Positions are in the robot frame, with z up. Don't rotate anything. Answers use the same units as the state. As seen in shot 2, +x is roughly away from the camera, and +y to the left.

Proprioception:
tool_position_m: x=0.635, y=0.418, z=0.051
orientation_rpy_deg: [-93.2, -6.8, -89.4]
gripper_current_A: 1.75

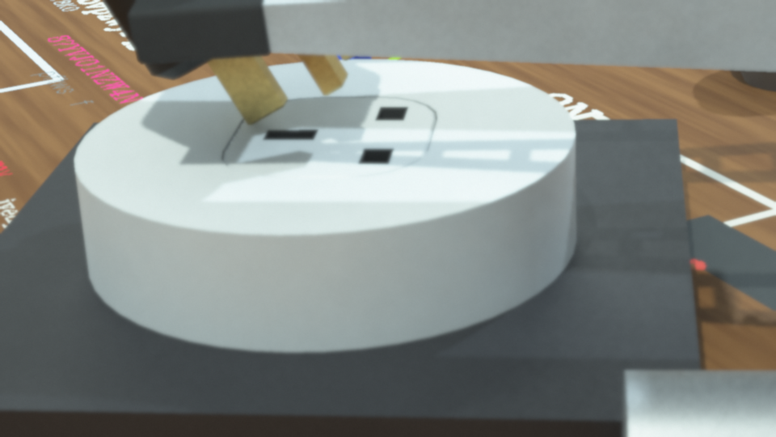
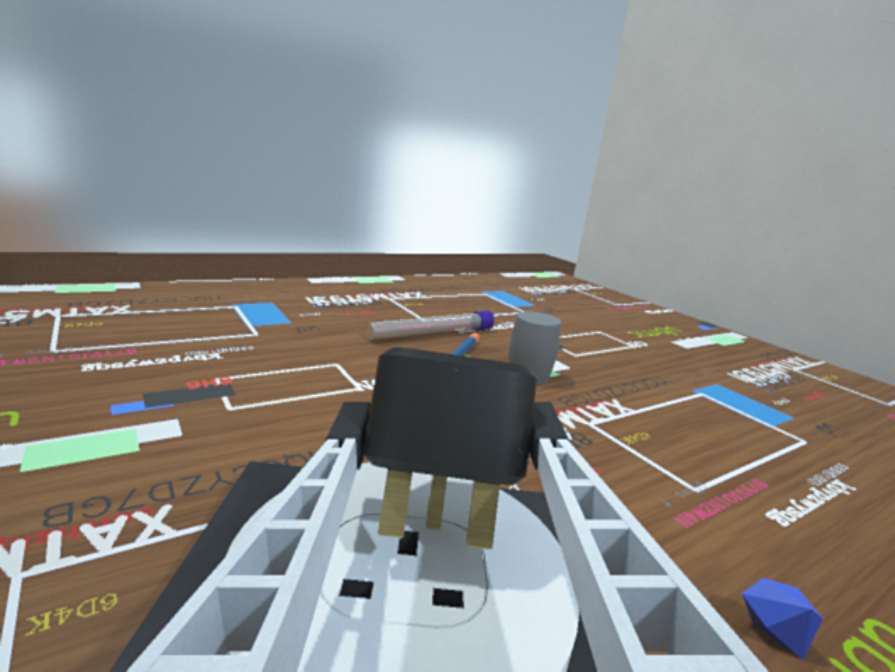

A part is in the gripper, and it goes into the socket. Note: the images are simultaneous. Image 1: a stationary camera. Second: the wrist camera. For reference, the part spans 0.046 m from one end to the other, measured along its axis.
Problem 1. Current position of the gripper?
x=0.635, y=0.418, z=0.051
